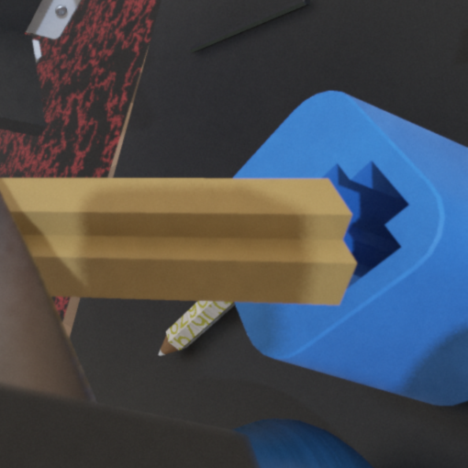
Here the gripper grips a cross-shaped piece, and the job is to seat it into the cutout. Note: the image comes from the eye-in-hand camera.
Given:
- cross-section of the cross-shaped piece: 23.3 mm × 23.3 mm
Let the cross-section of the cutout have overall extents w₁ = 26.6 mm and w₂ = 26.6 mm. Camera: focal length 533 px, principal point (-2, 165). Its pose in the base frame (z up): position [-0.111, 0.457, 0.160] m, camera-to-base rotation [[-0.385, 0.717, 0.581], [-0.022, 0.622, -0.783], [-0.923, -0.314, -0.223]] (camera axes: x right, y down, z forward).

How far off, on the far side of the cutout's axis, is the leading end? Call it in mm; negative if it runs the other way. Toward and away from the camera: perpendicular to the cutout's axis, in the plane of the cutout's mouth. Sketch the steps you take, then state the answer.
Leading end at (323, 241), cutout at (341, 223)
Gap along the axis ≈ 12.0 mm
Pushed straight in, it lands at (369, 257)
Its miss has a component of 39.4 px towards the camera
Scale that way ≈ 4.09 px/mm
Offset = 39.4 / 4.09 = 9.6 mm
Answer: -9.6

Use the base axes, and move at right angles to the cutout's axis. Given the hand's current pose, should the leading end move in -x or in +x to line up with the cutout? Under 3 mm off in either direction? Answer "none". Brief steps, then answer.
Move down in the image ≈ -4.9 mm, along [0.86, 0.51, 0.00]
Move away from the camera ≈ 9.6 mm, along [0.51, -0.86, 0.00]
x: -4.9 × 0.86 + 9.6 × 0.51 = 0.7 mm
Answer: none

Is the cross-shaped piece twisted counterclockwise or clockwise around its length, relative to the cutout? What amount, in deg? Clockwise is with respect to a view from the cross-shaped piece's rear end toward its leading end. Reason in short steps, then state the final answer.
Across its leading end, its midline runs from (308, 281) to (339, 195)
Matched to the cutout, that would run from (308, 279) to (340, 197)
So it's rolled about 3° counterclockwise
Answer: 3° counterclockwise

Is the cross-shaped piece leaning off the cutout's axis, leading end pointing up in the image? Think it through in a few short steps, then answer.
Leading end at (323, 241)
50 mm back along its center line: (73, 237)
If it were straight, that would be at (105, 163)
The difference has a component of 89.0 px down in the image
At about 5.03 px/mm, that's 89.0 / 5.03 = 17.7 mm
Its rear end leans asin(17.7 / 50) = 21° that way, so its leading end points up in the image
Answer: yes

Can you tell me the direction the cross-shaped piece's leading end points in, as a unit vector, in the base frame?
[-0.46, 0.08, -0.88]

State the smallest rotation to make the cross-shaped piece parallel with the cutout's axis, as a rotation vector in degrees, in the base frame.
[-5, -28, 0]

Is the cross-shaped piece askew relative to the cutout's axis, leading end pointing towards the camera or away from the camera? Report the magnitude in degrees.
19° towards

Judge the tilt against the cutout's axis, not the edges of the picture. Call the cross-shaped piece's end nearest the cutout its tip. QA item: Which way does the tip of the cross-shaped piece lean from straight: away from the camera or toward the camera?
The tip leans 19° toward the camera.

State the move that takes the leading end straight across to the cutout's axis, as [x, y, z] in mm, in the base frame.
[0.7, -10.8, 0.0]
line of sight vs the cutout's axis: 45°
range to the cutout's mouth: 14.2 cm
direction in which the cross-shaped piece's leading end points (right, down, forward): [0.99, 0.00, -0.14]
